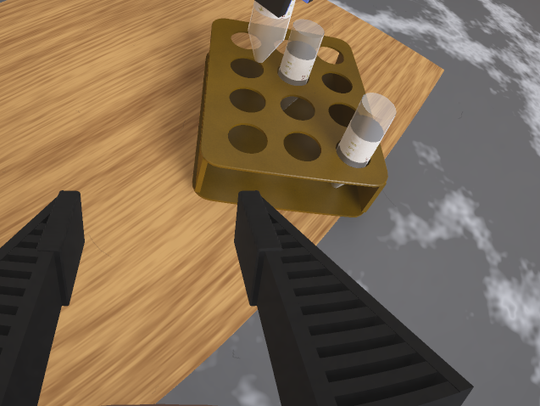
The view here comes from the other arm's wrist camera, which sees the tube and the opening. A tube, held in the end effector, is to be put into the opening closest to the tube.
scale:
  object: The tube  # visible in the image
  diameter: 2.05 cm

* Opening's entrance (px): (247, 99)
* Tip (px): (259, 60)
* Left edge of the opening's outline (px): (229, 94)
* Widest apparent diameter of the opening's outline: 37 px
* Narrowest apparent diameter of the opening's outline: 24 px
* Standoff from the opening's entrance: 30.2 mm
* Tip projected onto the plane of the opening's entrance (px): (247, 99)

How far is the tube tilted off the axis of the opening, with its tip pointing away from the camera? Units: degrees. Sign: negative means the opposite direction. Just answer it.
0

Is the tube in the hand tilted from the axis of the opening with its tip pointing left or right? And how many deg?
0°
